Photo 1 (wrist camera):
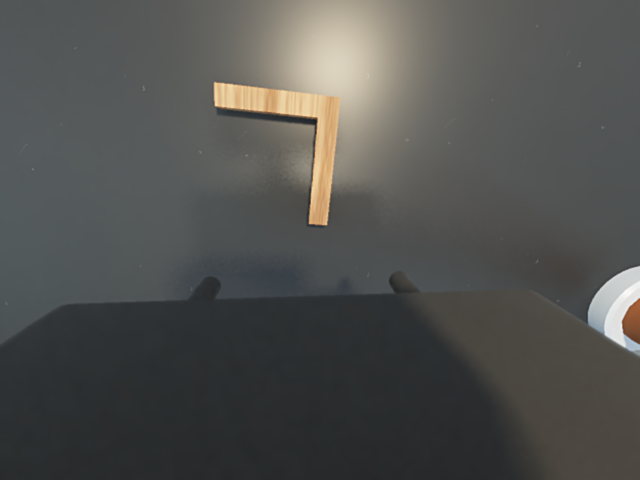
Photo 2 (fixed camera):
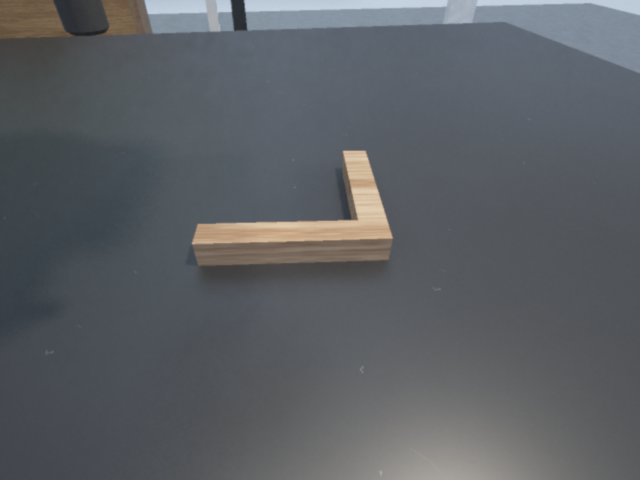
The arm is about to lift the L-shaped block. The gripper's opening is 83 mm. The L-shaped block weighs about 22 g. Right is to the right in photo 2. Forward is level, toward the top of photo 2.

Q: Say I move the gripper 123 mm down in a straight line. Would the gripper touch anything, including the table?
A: Yes.
